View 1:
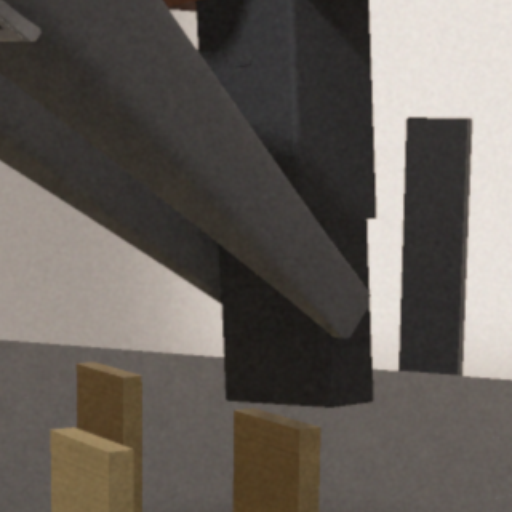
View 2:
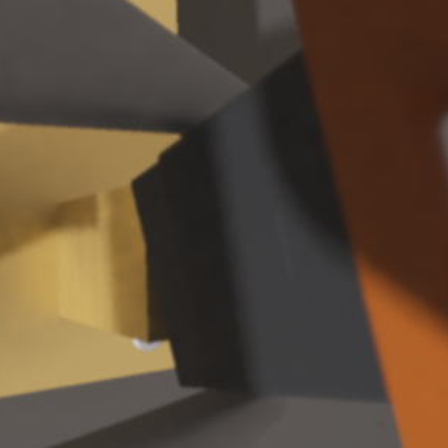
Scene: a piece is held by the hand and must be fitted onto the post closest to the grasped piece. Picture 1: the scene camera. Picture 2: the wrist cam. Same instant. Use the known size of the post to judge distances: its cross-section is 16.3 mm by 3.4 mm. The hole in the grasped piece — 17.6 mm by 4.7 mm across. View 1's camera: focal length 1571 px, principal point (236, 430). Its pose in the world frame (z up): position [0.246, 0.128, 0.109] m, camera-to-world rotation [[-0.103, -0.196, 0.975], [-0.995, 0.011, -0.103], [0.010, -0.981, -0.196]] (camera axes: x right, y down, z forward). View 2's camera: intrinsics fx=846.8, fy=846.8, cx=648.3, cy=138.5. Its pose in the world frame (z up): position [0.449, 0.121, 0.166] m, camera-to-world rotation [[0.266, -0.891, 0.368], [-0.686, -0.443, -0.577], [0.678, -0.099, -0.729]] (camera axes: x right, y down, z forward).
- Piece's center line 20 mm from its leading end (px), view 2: (266, 253)
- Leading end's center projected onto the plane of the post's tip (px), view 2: (193, 272)
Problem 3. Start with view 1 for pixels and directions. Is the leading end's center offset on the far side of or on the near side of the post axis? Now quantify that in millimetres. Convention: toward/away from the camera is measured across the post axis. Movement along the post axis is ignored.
Far side, 0.2 mm
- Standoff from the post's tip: 2.3 mm
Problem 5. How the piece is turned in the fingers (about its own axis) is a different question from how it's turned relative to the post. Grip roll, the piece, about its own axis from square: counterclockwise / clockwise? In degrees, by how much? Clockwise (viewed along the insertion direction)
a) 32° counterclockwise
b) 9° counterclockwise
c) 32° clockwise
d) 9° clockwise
b
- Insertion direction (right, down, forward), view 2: [-0.68, 0.10, 0.73]
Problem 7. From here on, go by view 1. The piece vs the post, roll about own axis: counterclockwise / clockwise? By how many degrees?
Counterclockwise, 9°
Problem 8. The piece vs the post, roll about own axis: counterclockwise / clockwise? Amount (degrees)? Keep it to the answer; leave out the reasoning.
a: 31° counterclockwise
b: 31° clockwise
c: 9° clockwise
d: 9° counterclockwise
d
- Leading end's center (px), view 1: (298, 401)
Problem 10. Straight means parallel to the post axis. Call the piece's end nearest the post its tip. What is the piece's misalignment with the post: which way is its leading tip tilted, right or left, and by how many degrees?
Right, 3 degrees
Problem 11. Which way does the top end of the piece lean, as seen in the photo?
Left
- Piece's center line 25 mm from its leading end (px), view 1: (290, 218)
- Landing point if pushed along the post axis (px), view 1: (297, 418)
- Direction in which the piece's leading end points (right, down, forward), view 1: [0.05, 0.99, 0.12]
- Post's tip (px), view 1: (276, 418)
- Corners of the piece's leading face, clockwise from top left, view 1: (223, 401), (267, 395), (375, 401), (331, 408)
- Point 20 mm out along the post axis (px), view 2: (226, 261)
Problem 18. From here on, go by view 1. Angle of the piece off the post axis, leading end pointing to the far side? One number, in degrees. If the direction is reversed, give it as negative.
-5
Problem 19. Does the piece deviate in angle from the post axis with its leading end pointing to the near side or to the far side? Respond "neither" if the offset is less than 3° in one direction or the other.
Near side
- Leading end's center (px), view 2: (199, 272)
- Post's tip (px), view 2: (164, 260)
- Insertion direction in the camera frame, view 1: [-0.01, 0.98, 0.20]
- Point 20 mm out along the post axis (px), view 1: (278, 273)
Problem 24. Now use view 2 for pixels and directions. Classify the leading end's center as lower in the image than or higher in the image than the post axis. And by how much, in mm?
Lower, 1.2 mm
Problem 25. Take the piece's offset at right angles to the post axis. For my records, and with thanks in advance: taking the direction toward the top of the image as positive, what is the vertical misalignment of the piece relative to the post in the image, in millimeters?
-1.2 mm
